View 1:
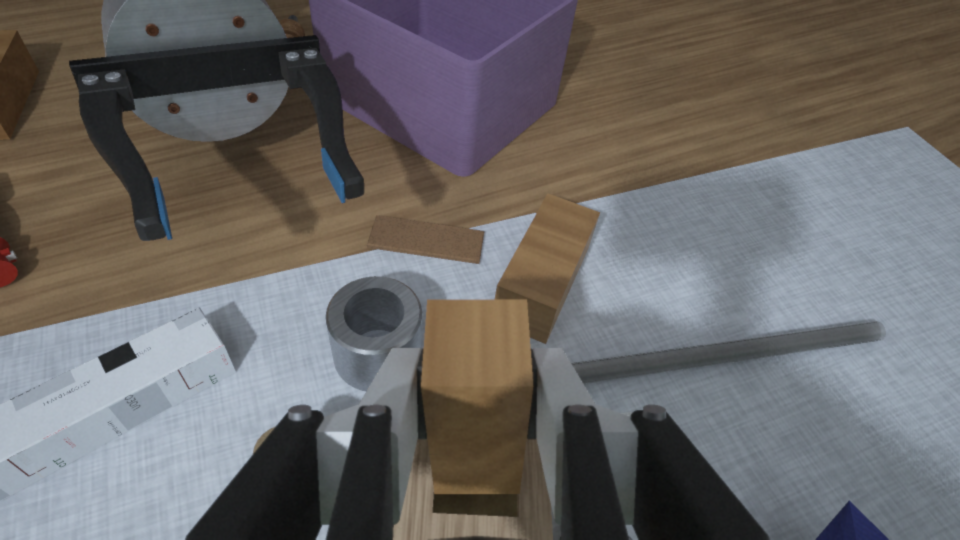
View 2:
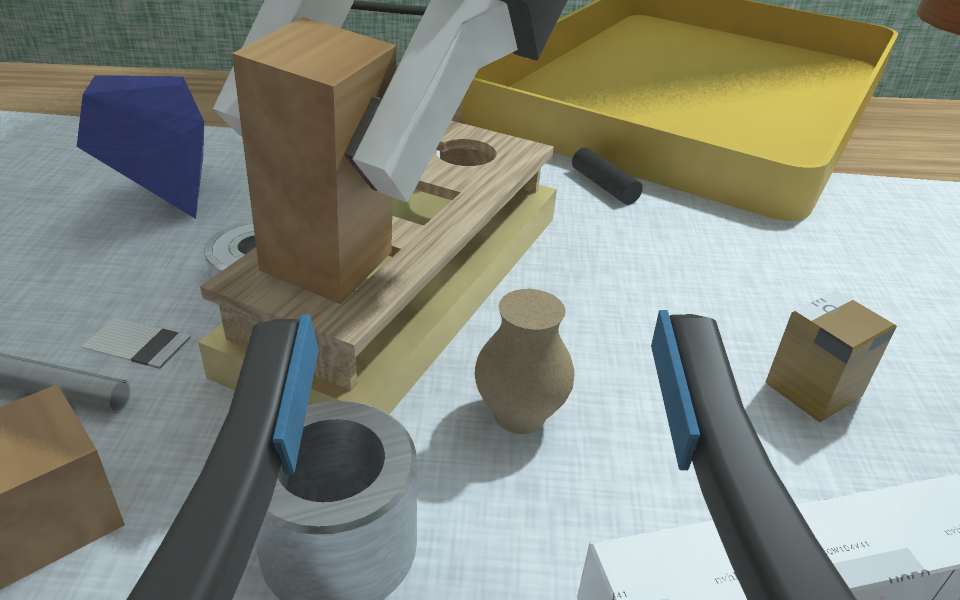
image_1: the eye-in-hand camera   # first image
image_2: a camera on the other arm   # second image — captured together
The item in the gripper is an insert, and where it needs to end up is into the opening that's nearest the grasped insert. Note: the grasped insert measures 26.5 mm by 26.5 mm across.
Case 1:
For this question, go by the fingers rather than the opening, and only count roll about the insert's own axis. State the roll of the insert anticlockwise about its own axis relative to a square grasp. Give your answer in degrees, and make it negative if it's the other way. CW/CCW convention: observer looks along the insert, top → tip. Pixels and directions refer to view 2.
0
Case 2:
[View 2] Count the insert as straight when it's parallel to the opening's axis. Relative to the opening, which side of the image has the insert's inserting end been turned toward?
Left
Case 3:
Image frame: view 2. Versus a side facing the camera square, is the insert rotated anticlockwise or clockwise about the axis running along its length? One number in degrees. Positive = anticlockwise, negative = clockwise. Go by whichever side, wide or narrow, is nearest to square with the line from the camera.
-36
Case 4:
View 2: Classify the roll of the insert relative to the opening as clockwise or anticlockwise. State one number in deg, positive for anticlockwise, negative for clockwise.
1
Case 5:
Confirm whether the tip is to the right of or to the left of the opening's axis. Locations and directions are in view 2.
left
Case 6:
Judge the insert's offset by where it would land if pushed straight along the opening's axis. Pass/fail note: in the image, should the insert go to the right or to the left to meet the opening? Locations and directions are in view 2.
To the right
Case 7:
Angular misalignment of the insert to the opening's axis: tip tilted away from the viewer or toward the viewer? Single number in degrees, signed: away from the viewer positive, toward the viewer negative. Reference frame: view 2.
5
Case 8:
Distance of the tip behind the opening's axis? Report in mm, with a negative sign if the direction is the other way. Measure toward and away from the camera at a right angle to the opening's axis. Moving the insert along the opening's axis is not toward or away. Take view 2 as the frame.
-4.4
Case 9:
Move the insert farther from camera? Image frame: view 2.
Yes
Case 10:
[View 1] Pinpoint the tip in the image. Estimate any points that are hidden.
(477, 453)
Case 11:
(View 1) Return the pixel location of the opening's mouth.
(476, 472)
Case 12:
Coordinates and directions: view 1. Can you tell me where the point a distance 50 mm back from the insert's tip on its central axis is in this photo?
(477, 367)
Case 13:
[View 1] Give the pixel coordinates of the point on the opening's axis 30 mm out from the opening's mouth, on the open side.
(485, 432)
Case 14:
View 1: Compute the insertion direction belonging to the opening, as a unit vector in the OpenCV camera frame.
[-0.08, 0.63, 0.77]
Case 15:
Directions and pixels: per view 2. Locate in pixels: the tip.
(327, 261)
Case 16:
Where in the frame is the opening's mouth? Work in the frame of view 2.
(337, 257)
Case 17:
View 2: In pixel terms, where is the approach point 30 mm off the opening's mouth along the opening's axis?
(330, 163)
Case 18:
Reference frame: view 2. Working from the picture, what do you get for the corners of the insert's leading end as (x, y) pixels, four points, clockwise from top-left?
(259, 270), (314, 222), (391, 252), (340, 304)
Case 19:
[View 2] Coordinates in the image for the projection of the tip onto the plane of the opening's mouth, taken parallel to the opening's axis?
(327, 266)
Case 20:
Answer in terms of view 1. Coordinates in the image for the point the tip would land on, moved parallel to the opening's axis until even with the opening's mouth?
(476, 456)
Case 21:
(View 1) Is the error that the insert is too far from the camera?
Yes
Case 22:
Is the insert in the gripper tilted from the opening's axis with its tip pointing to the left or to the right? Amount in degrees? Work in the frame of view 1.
right, 5°
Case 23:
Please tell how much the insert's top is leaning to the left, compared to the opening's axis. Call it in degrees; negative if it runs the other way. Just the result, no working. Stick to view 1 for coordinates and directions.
5
